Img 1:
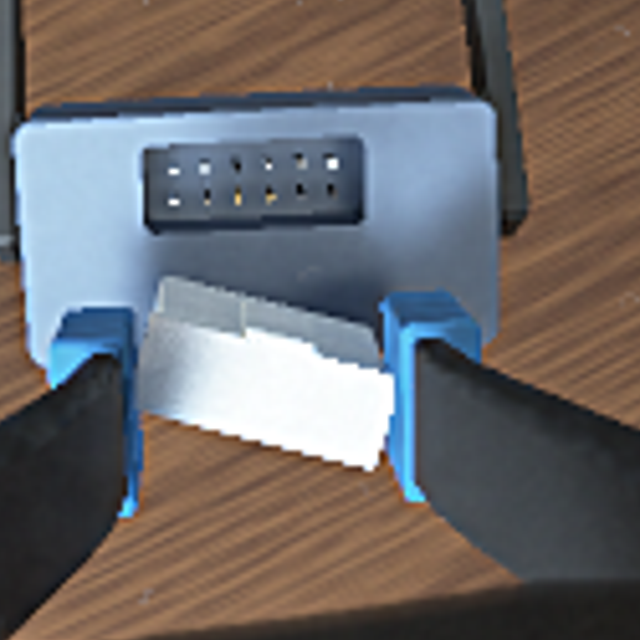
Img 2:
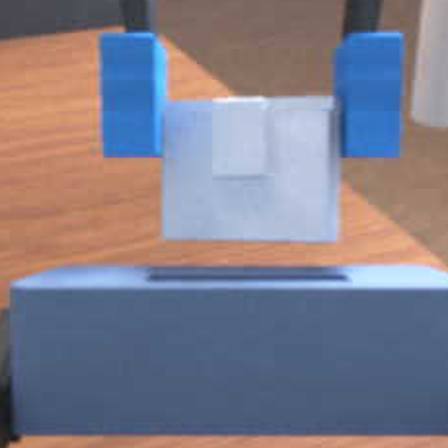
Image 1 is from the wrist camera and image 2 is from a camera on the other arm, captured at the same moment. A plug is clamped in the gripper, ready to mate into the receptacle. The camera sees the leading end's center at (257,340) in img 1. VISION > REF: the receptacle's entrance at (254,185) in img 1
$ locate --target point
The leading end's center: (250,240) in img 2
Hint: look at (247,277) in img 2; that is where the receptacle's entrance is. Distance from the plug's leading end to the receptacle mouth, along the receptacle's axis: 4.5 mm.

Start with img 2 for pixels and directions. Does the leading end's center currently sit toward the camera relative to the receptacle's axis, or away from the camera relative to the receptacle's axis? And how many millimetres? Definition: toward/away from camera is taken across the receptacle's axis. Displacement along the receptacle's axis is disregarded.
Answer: away, 19.6 mm

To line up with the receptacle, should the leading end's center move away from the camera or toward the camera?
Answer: toward

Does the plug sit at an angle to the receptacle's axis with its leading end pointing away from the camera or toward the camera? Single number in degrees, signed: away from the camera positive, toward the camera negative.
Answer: 0

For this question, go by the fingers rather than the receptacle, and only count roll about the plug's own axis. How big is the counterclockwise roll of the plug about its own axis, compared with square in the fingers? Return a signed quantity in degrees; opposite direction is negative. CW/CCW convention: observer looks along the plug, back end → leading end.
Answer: -18

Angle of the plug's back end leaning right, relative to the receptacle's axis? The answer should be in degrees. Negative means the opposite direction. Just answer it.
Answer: 0

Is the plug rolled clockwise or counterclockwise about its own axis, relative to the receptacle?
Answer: clockwise

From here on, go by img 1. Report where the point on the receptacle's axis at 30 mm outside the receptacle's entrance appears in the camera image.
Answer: (264,229)

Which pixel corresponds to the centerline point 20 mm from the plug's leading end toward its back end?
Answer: (263,386)

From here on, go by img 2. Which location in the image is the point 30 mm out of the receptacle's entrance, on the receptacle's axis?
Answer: (247,65)

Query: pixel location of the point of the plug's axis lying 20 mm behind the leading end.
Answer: (251,119)

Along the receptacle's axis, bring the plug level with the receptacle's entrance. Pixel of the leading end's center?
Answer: (250,267)

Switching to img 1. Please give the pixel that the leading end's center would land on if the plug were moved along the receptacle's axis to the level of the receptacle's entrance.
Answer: (256,331)
